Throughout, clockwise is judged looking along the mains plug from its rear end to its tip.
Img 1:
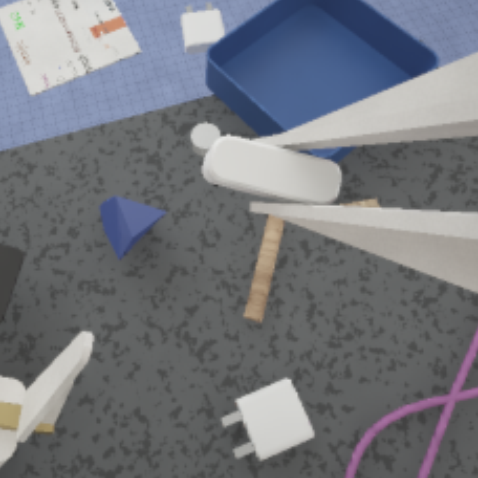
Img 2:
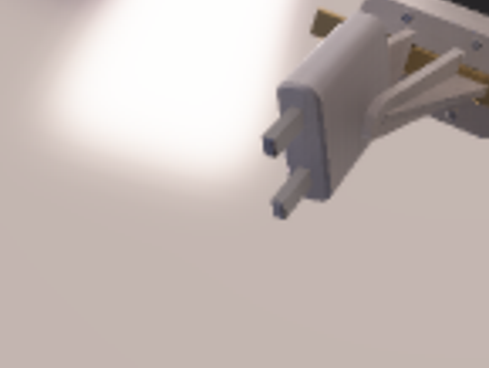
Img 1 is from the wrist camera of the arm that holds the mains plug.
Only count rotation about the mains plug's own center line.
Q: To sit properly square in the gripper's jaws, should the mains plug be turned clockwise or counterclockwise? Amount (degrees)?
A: 12° counterclockwise
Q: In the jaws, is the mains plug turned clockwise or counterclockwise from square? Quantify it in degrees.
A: 12° clockwise
